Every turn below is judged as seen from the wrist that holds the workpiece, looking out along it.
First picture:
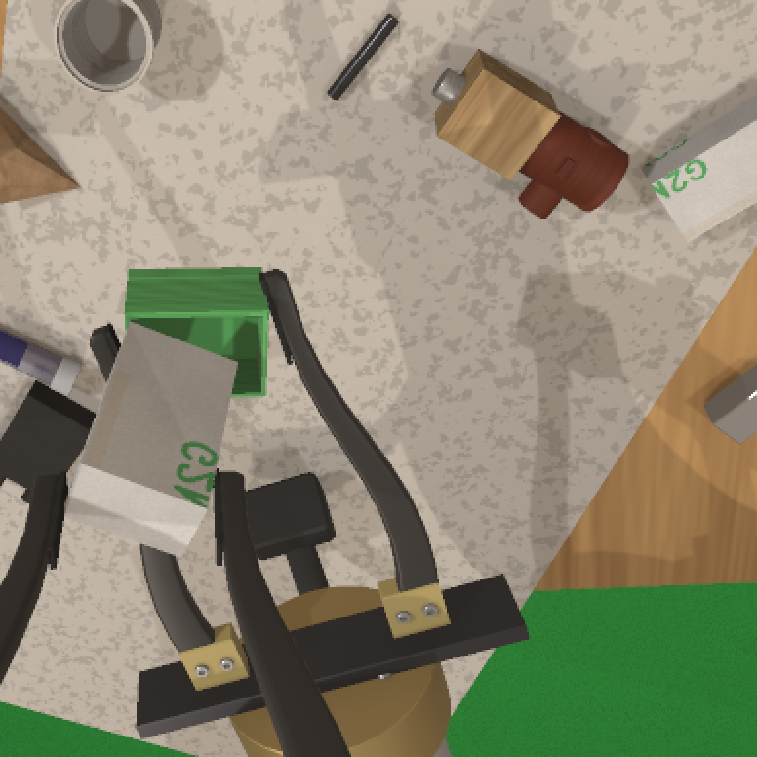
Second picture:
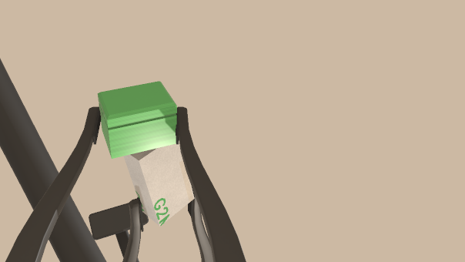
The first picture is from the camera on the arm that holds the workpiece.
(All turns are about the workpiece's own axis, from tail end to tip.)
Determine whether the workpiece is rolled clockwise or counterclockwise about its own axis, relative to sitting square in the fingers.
clockwise

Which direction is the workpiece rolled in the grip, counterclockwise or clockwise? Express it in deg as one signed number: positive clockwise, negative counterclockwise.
+20
